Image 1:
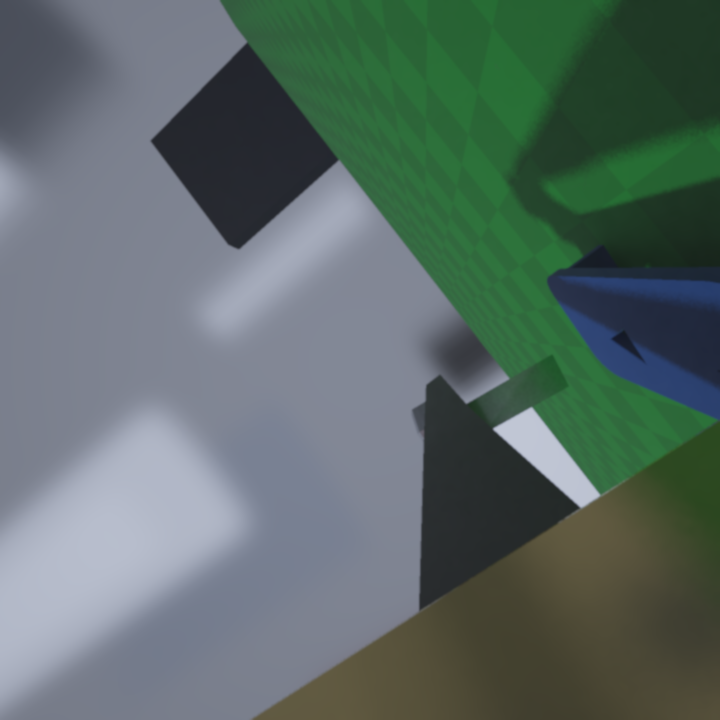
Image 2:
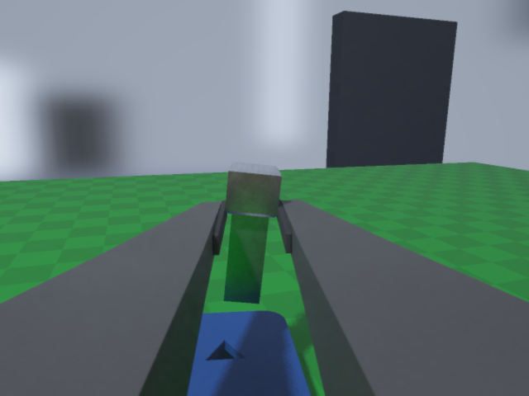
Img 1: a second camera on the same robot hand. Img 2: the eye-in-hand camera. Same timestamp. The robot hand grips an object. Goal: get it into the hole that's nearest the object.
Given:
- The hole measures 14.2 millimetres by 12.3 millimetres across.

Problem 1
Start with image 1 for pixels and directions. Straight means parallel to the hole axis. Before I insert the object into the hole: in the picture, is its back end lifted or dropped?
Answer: Lifted
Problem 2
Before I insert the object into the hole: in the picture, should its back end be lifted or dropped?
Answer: Dropped
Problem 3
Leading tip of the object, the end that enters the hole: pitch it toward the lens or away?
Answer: Toward the lens
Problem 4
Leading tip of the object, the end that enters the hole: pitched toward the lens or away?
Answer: Away
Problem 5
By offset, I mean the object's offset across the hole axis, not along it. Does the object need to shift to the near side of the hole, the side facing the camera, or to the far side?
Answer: far
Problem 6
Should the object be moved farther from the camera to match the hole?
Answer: Yes
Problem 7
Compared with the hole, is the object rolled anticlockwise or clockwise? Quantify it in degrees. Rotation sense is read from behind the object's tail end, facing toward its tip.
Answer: clockwise, 5 degrees
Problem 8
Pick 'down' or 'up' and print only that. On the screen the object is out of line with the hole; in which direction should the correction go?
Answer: down
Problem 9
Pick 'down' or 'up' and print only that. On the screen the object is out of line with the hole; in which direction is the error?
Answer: up
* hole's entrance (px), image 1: (625, 344)
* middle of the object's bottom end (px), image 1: (555, 366)
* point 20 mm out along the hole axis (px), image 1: (569, 382)
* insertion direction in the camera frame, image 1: [0.78, -0.60, -0.17]
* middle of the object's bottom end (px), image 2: (241, 297)
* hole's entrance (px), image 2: (225, 352)
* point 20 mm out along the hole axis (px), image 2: (224, 302)
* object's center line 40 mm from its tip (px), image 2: (252, 190)
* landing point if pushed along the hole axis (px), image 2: (241, 348)
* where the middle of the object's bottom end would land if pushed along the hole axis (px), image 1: (611, 327)
